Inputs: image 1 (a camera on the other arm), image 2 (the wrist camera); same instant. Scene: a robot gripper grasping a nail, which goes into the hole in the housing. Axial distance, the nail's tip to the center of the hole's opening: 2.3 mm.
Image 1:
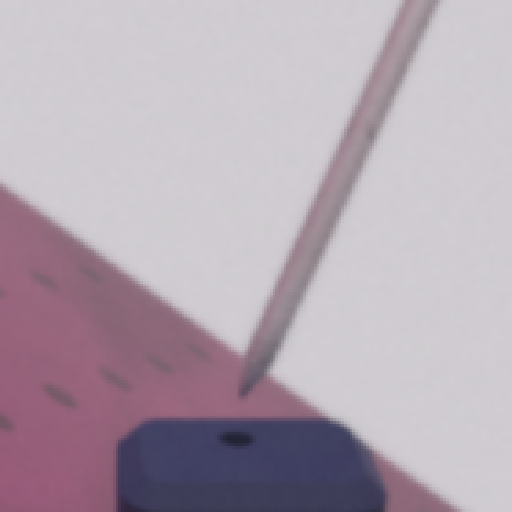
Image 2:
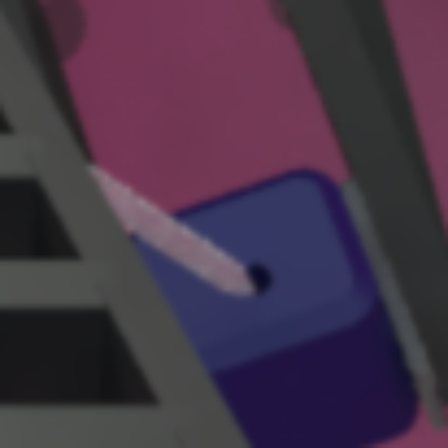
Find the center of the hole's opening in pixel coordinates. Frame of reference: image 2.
(256, 279)
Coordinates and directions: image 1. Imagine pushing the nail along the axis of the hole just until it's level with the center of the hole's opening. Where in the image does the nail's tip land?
(239, 427)
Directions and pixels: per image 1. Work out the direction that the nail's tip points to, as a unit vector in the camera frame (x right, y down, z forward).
[-0.33, 0.86, 0.38]
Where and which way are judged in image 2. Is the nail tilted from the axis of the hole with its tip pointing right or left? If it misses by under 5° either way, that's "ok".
Right
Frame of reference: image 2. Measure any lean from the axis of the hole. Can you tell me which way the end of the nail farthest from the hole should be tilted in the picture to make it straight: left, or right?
Right
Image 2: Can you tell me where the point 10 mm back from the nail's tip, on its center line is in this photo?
(181, 244)
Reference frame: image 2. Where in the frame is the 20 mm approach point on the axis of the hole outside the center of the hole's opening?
(203, 165)
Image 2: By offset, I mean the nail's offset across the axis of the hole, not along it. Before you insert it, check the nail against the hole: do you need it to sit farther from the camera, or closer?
Farther
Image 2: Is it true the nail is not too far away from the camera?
Yes
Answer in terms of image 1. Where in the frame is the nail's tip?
(240, 398)
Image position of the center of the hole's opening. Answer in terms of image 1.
(236, 439)
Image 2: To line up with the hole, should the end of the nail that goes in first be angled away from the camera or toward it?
away
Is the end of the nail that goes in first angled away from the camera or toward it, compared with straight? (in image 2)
toward
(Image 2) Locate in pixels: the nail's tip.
(253, 292)
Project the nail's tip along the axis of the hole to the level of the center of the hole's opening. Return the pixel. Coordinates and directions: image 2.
(259, 304)
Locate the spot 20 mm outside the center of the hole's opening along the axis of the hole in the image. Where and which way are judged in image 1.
(247, 163)
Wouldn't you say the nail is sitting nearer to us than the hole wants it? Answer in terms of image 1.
No
